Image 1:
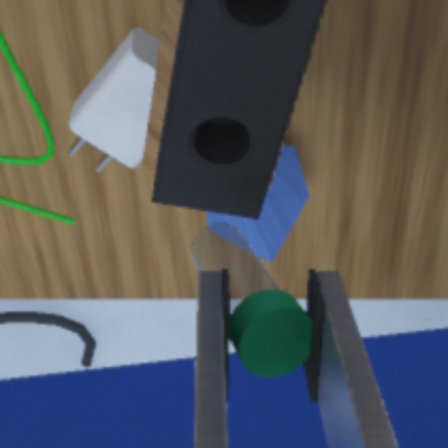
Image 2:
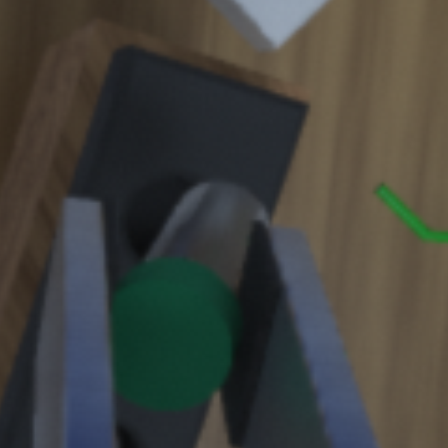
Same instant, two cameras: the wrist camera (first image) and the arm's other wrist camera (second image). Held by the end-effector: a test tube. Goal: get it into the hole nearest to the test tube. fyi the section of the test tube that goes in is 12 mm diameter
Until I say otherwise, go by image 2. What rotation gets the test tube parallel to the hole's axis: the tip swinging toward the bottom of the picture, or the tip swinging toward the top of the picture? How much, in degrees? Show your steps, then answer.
Tip at [221, 224]
30 mm back along its center line: [178, 312]
If it were straight, that would be at [280, 243]
The difference has a component of 70.6 px toward the bottom of the picture
At about 9.41 px/mm, that's 70.6 / 9.41 = 7.5 mm
Its tail end leans asin(7.5 / 30) = 14° that way, so its tip points toward the top of the picture
Answer: Down, 14 deg
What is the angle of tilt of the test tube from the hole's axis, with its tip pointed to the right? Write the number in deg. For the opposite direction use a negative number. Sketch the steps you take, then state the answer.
Tip at [221, 224]
30 mm back along its center line: [178, 312]
If it were straight, that would be at [280, 243]
The difference has a component of 95.4 px to the left
At about 9.32 px/mm, that's 95.4 / 9.32 = 10.2 mm
Its tail end leans asin(10.2 / 30) = 20° that way, so its tip points to the right
Answer: 20
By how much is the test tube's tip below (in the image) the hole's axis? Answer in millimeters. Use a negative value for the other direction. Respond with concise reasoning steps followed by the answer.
Tip at [221, 224], hole at [173, 224]
Gap along the axis ≈ 32.5 mm
Pushed straight in, it lands at [176, 210]
Its miss has a component of 14.4 px toward the top of the picture
Scale that way ≈ 6.8 px/mm
Offset = 14.4 / 6.8 = 2.1 mm
Answer: -2.1
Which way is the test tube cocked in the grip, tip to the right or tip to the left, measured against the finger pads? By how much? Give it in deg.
Right, 15 deg
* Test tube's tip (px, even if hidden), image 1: [216, 246]
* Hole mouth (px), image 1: [221, 144]
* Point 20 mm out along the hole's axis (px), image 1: [218, 200]
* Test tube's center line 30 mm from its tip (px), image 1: [260, 316]
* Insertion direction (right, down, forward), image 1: [0.06, -0.76, 0.65]
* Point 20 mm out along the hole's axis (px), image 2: [199, 234]
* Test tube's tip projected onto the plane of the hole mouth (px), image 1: [221, 151]
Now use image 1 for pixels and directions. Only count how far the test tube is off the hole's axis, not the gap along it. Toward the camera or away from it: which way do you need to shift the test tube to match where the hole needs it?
Toward
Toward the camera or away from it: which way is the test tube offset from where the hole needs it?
Away
